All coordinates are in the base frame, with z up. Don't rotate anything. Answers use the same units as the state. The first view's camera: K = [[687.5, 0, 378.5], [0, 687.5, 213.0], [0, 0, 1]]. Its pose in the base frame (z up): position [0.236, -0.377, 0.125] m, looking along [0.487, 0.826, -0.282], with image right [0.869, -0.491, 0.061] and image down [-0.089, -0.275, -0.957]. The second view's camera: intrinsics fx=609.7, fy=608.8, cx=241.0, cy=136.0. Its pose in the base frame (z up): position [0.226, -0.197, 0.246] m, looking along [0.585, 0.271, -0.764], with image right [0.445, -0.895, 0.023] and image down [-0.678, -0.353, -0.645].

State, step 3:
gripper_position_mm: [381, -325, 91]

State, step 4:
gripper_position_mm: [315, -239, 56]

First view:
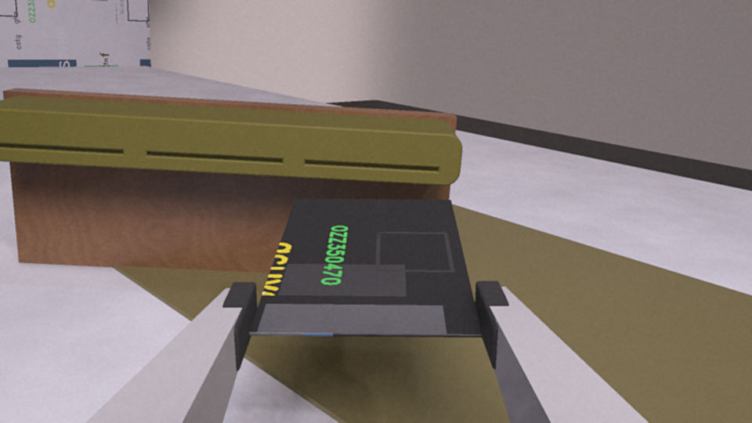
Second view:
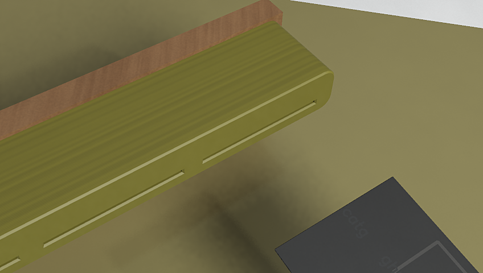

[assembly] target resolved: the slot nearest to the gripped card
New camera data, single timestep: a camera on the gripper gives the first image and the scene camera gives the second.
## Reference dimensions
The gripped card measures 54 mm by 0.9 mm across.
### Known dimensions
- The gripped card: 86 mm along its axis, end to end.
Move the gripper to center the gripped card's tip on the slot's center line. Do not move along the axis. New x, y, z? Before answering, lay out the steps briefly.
Now at [315, -239, 56]
Move by [0, 0, 2]
x: 315 + 0 = 315
y: -239 + 0 = -239
z: 56 + 2 = 58
Answer: [315, -239, 58]
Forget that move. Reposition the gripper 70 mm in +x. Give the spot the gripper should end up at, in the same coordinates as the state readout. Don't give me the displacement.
[385, -239, 56]
